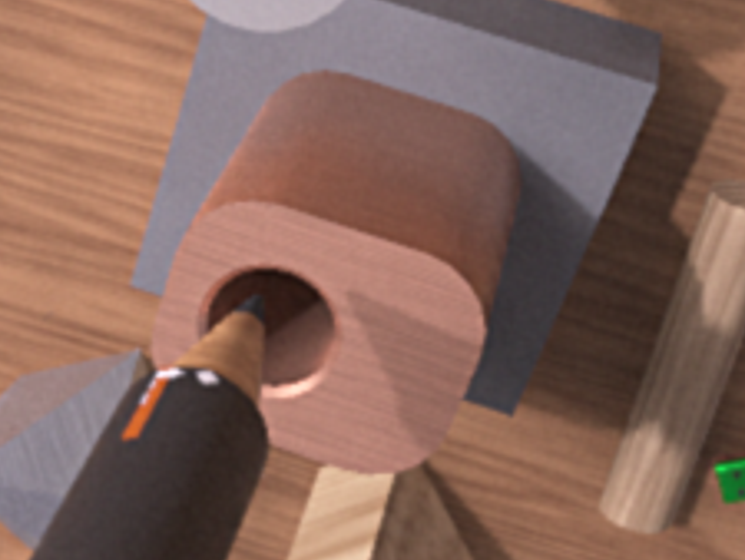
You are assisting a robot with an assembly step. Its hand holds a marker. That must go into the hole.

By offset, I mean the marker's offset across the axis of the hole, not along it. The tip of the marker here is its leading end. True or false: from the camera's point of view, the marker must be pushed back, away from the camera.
True
